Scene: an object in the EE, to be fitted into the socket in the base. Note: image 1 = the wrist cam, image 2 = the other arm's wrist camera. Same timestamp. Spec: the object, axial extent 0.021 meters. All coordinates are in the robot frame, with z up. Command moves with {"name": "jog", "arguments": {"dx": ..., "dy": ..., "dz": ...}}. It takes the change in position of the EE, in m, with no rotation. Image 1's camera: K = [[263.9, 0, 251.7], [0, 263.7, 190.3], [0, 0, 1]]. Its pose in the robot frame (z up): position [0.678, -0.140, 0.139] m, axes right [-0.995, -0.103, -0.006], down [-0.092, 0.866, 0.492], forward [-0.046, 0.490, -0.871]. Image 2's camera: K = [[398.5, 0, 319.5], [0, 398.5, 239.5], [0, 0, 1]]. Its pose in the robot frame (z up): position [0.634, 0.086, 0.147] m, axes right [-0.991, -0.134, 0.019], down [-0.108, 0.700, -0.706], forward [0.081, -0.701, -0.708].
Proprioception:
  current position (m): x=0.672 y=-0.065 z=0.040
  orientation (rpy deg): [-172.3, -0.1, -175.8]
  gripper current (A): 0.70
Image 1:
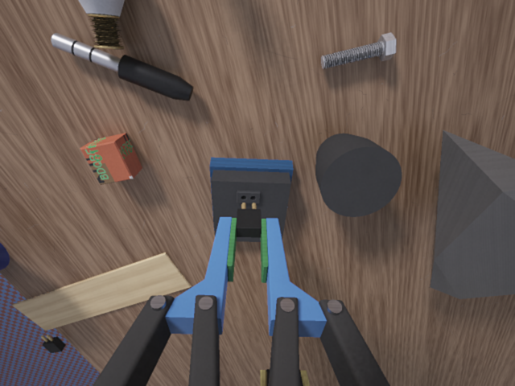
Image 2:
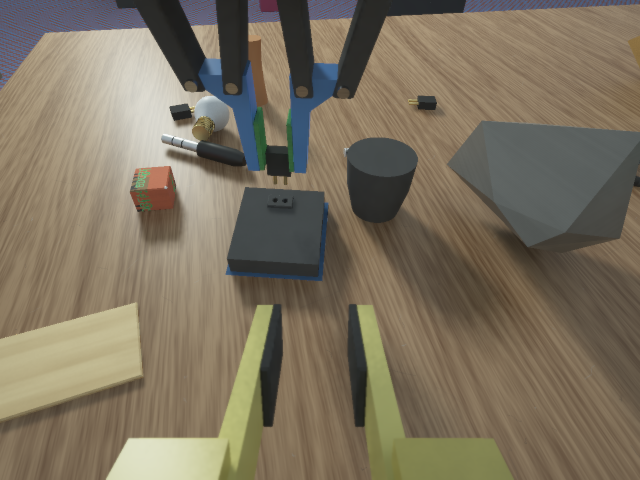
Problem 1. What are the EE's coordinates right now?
x=0.672 y=-0.065 z=0.040
